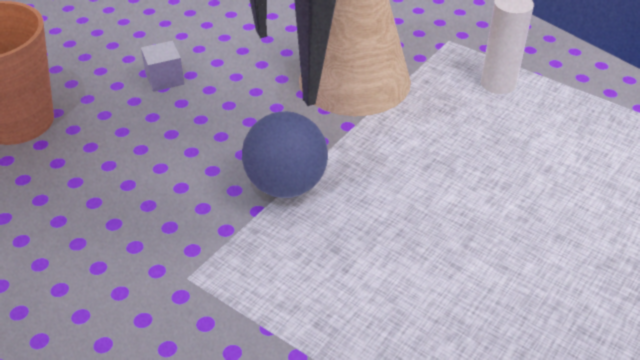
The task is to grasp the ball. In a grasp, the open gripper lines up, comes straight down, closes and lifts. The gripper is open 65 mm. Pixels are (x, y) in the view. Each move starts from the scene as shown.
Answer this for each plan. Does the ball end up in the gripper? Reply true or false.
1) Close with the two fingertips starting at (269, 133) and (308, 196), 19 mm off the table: true
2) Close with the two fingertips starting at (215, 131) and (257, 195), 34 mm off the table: false
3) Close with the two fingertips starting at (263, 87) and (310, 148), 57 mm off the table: false
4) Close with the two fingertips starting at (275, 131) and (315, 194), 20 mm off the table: true
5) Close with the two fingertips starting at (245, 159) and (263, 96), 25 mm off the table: false
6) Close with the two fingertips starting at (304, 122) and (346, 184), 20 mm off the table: false
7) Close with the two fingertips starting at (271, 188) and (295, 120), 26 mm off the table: true
